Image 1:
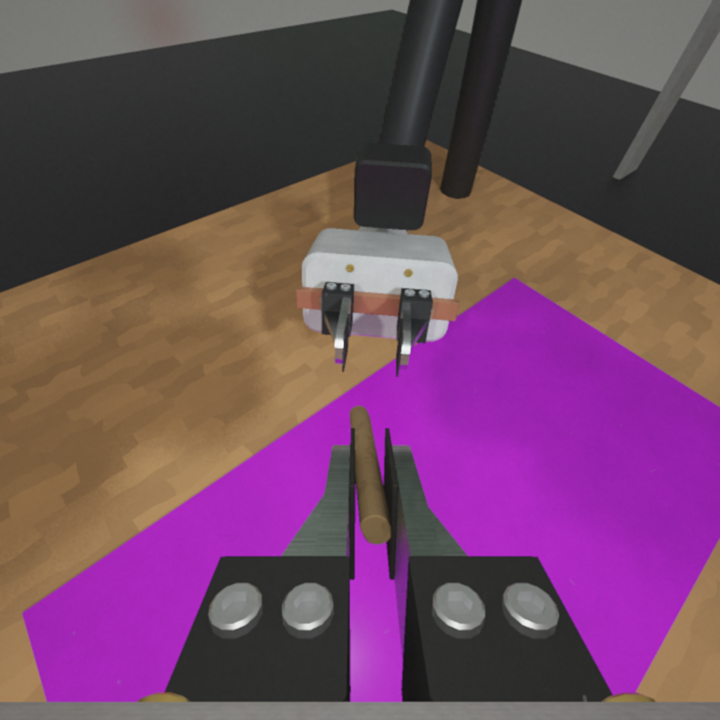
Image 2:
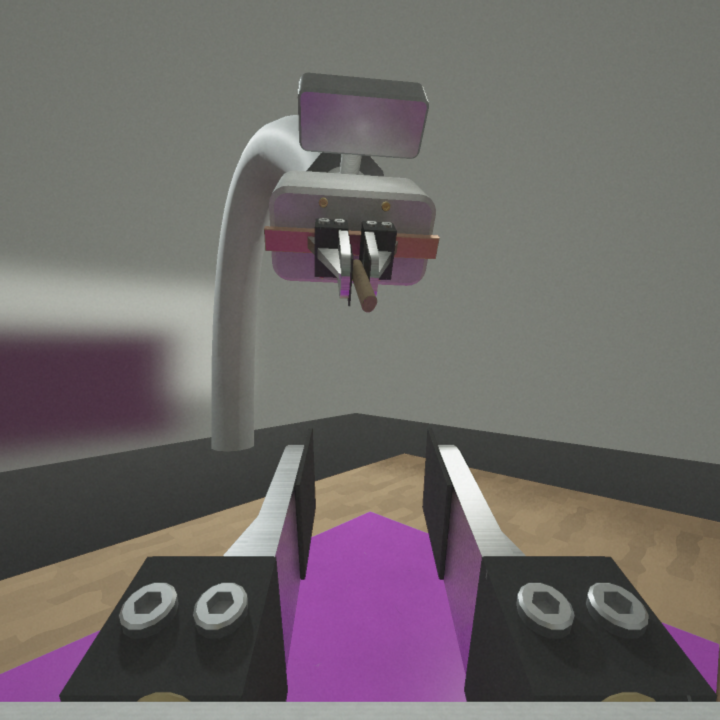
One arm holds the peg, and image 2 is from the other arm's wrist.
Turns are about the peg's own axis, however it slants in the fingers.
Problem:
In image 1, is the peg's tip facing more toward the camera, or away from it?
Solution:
away
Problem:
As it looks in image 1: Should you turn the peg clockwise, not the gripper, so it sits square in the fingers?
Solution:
yes
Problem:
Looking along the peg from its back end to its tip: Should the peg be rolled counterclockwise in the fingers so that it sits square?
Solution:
no
